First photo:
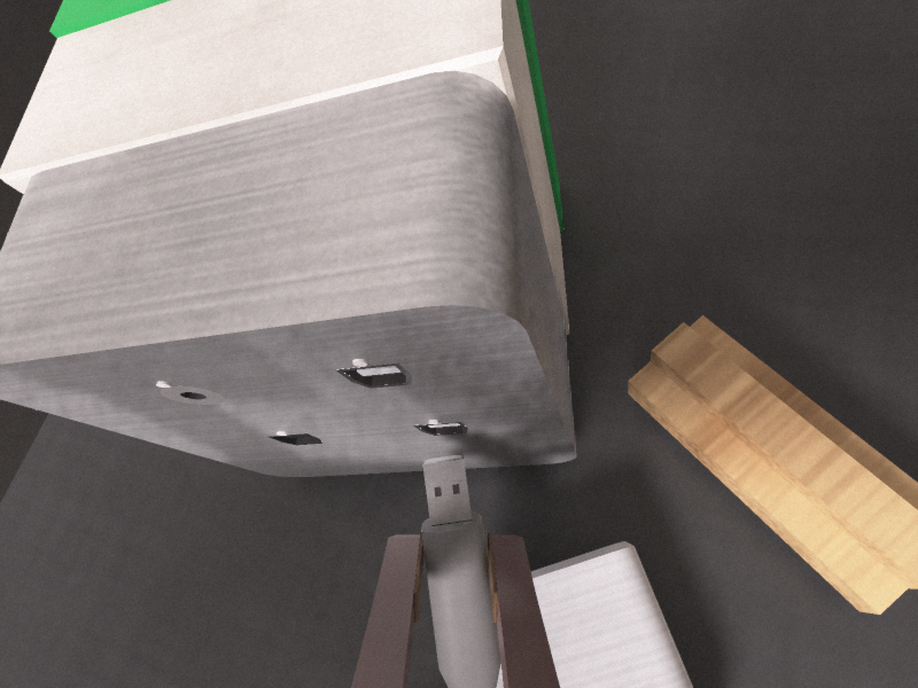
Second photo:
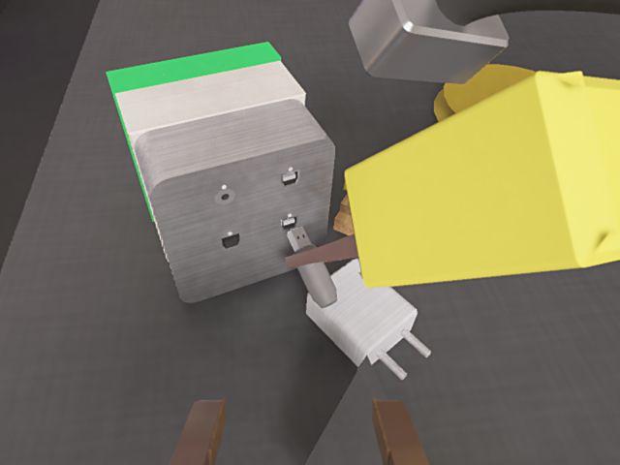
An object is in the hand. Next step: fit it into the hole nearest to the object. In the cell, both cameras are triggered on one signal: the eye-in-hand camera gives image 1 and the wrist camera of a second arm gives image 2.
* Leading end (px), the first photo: (443, 458)
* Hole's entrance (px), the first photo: (443, 429)
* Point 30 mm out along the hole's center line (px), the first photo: (442, 590)
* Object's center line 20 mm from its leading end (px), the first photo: (456, 561)
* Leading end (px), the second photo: (293, 231)
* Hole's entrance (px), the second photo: (289, 223)
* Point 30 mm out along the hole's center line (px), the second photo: (312, 263)
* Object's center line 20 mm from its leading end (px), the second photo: (309, 263)
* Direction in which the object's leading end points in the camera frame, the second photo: [-0.42, -0.85, 0.31]
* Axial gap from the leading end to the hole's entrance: 6.0 mm
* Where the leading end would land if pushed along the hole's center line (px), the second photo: (289, 223)
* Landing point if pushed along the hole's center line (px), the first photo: (443, 429)
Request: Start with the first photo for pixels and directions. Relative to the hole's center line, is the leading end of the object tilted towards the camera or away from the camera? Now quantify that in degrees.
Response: 17° towards
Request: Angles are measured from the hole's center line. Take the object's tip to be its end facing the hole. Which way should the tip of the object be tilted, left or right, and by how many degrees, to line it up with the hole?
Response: Right, 8 degrees
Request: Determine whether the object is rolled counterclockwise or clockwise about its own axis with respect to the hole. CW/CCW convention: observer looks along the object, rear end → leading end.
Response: Clockwise
